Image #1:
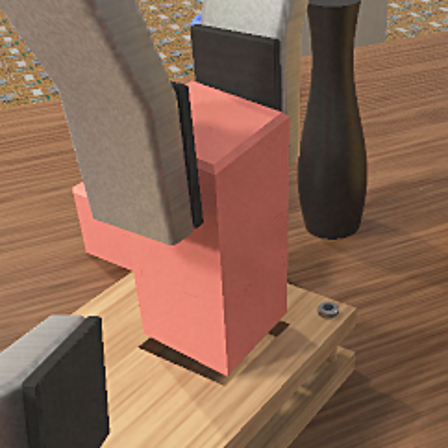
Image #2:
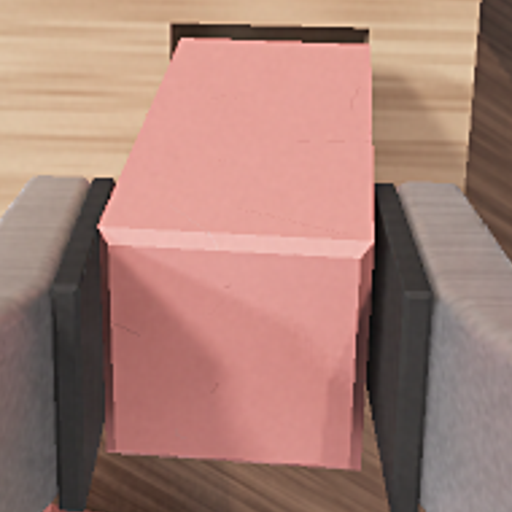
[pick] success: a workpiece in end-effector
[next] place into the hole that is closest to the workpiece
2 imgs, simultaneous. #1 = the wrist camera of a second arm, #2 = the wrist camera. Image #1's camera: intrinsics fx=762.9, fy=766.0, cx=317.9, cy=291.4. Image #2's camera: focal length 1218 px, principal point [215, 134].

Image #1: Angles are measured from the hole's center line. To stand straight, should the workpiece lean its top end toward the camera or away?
away

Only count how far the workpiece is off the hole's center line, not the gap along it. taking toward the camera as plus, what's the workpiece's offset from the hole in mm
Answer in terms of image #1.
-0.7 mm

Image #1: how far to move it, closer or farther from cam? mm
closer, 0.7 mm

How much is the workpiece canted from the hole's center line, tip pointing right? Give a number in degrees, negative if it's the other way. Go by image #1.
-1

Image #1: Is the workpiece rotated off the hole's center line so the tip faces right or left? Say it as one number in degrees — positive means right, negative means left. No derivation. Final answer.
-1

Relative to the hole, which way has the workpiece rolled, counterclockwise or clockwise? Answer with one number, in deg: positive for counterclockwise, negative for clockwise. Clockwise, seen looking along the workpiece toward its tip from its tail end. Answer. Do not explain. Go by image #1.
+1
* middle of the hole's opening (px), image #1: [215, 335]
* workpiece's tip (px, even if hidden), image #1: [216, 326]
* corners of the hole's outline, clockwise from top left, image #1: [137, 347], [206, 292], [290, 324], [225, 386]
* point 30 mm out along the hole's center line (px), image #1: [204, 235]
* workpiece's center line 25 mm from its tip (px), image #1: [211, 250]
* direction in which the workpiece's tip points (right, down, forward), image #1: [-0.04, 0.73, 0.68]
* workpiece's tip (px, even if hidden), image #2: [273, 125]
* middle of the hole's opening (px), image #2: [266, 121]
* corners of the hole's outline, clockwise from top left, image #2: [170, 22], [369, 28], [358, 215], [168, 209]
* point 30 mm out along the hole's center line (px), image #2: [269, 190]
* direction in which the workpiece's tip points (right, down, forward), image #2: [0.11, -0.38, 0.92]
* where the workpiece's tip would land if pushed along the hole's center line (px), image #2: [273, 121]
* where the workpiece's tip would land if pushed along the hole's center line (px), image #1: [217, 333]

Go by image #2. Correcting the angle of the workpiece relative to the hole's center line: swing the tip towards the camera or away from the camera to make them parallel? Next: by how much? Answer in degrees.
6° away

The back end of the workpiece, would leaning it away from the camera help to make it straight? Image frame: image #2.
No

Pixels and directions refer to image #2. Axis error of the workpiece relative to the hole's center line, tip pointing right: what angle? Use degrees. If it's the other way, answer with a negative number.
+5

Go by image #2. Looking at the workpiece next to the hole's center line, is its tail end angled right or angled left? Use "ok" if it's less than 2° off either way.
left

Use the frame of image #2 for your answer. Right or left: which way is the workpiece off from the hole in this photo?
It's off to the right.

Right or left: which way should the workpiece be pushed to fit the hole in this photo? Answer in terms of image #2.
It should be pushed to the left.
